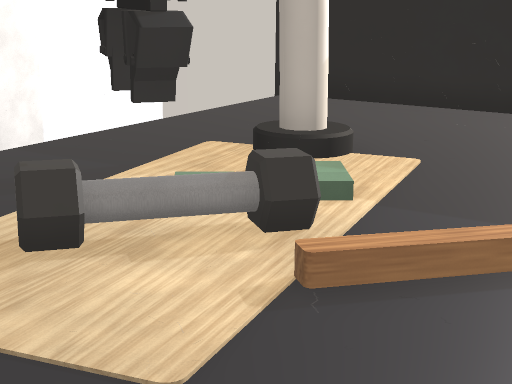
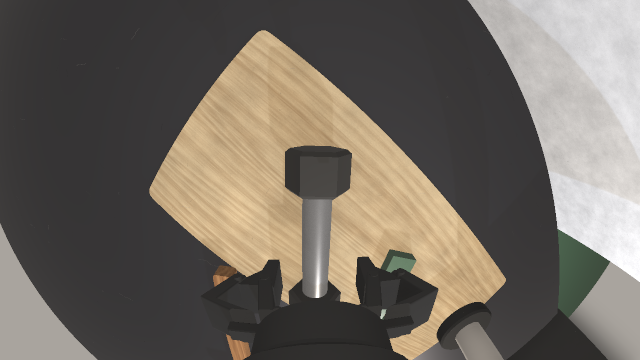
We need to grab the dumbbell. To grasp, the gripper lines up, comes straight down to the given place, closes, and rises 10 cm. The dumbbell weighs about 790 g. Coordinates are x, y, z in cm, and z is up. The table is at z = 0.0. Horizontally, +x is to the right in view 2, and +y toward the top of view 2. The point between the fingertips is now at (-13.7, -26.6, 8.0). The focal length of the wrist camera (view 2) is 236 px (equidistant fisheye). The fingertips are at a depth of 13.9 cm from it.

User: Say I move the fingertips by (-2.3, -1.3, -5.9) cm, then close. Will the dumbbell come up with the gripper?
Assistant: No.
